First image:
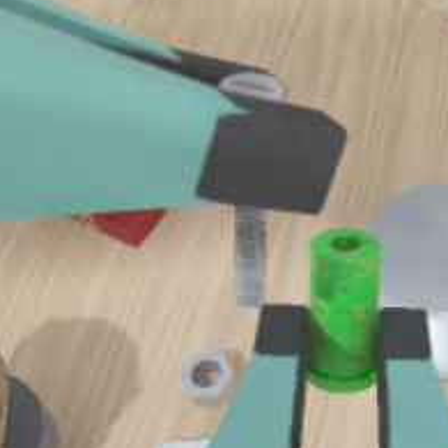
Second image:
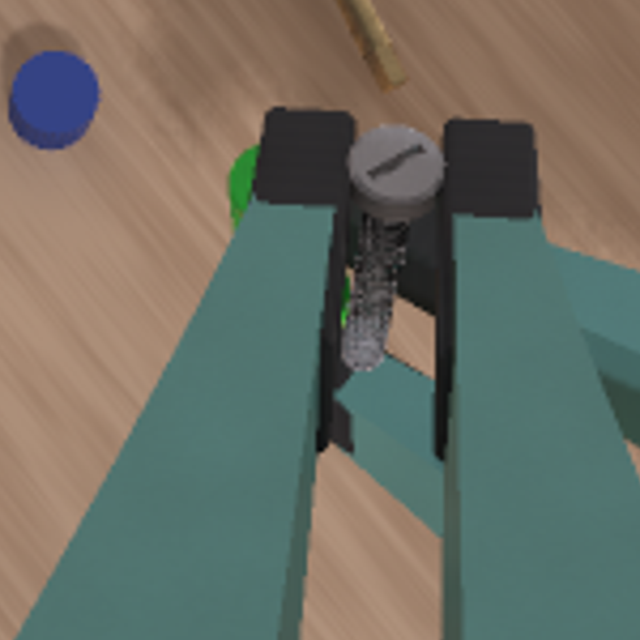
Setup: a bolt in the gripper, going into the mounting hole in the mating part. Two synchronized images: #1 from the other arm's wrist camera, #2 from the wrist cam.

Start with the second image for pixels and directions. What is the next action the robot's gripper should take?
Tilt the bolt's back end 6.0° left, pivoting on its tip. Shift the bolt 8.4 mm left and 25.8 mm away from the camera. Then guide it straight in.
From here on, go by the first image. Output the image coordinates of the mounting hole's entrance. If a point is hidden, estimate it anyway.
x=345, y=243
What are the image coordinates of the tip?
x=250, y=301
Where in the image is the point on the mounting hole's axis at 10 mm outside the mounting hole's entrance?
x=346, y=194
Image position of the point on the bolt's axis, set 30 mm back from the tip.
x=250, y=135
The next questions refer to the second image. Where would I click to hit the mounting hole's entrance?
x=280, y=179
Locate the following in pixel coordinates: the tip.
x=362, y=353
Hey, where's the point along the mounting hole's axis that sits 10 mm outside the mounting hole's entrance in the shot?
x=276, y=130
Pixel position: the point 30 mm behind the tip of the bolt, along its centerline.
x=389, y=206
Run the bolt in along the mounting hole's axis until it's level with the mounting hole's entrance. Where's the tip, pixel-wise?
x=362, y=359
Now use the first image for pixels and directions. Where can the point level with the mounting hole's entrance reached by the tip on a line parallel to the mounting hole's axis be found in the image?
x=250, y=308
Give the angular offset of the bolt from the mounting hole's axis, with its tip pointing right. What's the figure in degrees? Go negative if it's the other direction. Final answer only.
-2.0
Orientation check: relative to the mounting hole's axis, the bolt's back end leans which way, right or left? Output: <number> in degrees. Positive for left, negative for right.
-2.0
